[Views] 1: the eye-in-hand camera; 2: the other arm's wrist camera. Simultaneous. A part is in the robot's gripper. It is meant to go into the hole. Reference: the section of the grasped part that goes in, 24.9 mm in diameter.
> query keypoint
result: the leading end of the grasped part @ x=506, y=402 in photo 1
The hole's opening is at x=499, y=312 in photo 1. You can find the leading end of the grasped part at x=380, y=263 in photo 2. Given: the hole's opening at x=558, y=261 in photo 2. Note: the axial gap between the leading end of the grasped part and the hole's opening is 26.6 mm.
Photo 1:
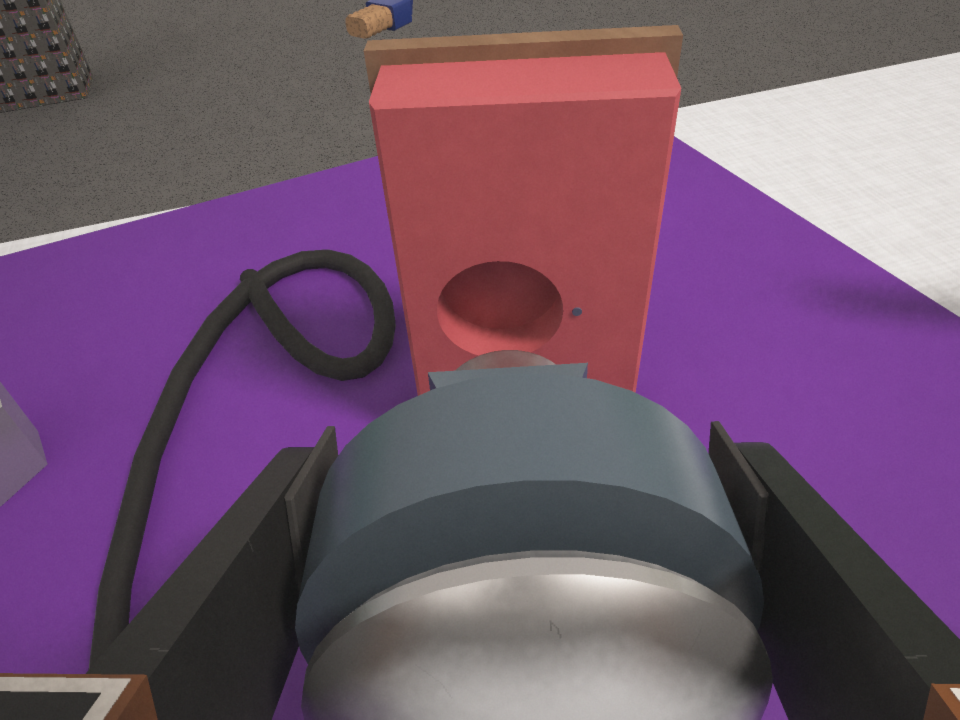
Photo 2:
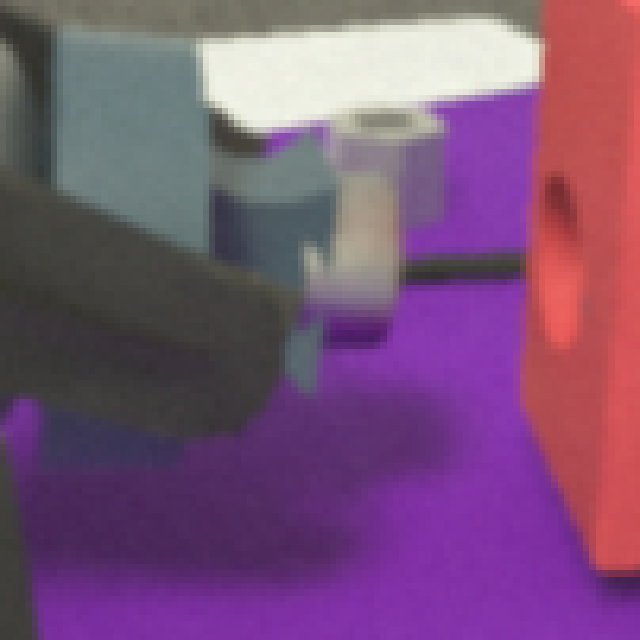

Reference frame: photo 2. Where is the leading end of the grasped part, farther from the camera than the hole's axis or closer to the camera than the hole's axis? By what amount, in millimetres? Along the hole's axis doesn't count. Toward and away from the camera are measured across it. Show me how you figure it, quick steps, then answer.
Photo 2: tip at x=380, y=263, hole at x=558, y=261
Photo 1: tip at x=506, y=402, hole at x=499, y=312
Let g be the gap along the axis, d the offset away from photo 2's camera, and s the offset downward in photo 2
s ≈ -0.7 mm
In photo 2 it looks 25.3 mm out along the axis: 0.97 g + 0.24 d = 25.3
In photo 1 it looks 1.4 mm across the axis (right is positive): -0.9 d + 0.43 s = 1.4
Solving: g = 26.6 mm, d = -1.9 mm
Answer: closer, 1.9 mm

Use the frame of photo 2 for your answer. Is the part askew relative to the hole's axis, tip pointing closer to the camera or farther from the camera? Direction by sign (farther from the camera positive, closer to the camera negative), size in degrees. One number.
6

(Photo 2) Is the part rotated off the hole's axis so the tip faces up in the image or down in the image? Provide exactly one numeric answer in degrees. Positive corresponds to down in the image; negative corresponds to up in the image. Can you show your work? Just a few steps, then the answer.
Tip at x=380, y=263
20 mm back along its center line: x=238, y=256
If it were straight, that would be at x=237, y=267
The difference has a component of 11.1 px up in the image
At about 7.21 px/mm, that's 11.1 / 7.21 = 1.5 mm
Its back end leans asin(1.5 / 20) = 4° that way, so its tip points down in the image
Answer: 4

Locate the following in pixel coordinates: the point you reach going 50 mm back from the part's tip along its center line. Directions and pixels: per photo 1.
x=532, y=675

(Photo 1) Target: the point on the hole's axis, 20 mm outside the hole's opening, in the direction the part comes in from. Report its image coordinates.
x=499, y=381

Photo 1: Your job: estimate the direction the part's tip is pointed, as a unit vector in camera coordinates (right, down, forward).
[-0.02, -0.60, 0.80]

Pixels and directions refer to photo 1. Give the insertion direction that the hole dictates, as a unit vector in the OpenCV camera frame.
[0.03, -0.69, 0.72]

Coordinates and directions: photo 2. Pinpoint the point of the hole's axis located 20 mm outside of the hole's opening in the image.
x=424, y=266

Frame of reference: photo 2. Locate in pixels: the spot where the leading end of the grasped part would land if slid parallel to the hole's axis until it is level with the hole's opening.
x=561, y=257

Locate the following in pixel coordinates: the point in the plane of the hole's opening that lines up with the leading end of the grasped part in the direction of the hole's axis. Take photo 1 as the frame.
x=506, y=307

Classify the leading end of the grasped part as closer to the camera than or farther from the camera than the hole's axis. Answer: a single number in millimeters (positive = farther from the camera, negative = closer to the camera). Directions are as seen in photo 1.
-1.4

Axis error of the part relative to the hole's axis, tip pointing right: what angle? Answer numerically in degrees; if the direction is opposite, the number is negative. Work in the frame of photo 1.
-3

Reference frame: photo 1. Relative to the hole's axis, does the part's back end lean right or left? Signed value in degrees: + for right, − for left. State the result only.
3
